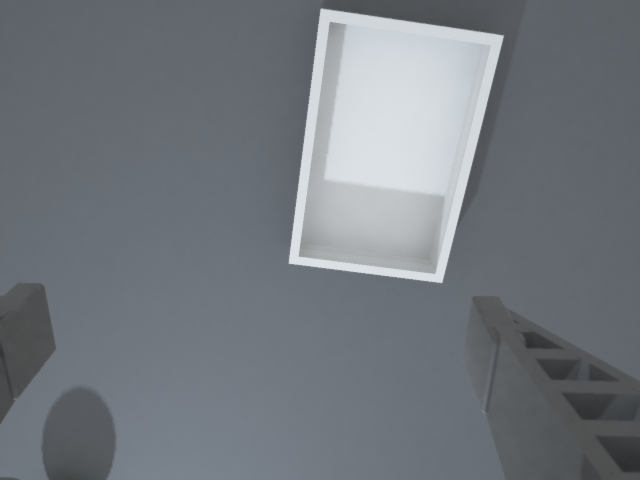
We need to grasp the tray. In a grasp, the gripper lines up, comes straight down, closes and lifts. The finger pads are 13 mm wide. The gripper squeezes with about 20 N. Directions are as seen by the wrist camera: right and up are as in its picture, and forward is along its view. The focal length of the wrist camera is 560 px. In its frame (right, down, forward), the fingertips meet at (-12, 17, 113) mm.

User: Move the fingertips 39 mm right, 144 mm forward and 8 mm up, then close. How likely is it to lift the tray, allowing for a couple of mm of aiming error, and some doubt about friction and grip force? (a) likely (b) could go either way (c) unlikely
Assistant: b

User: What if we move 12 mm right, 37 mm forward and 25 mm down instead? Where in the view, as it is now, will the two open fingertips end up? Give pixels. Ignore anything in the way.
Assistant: (161, 389) and (473, 398)
